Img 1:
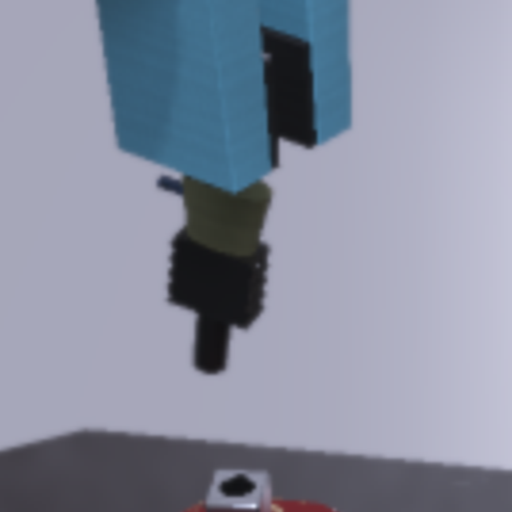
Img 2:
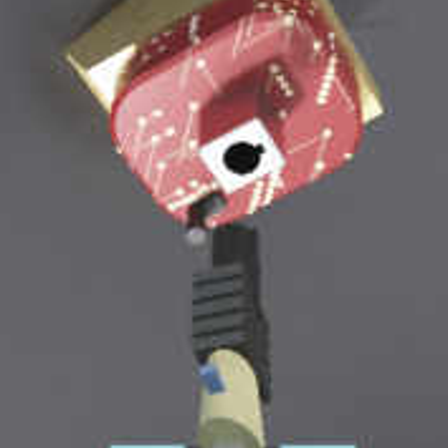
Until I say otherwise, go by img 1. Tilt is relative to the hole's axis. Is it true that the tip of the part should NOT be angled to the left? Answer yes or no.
yes

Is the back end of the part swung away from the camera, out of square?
No

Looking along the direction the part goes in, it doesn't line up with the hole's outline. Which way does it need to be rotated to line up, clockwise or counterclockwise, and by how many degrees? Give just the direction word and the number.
counterclockwise 15

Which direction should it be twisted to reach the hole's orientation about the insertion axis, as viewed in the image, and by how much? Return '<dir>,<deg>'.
counterclockwise,15

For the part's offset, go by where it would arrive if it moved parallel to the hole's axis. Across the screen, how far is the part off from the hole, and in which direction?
3 mm to the left

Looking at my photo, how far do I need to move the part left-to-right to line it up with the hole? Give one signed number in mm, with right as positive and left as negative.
+3 mm

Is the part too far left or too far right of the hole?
left
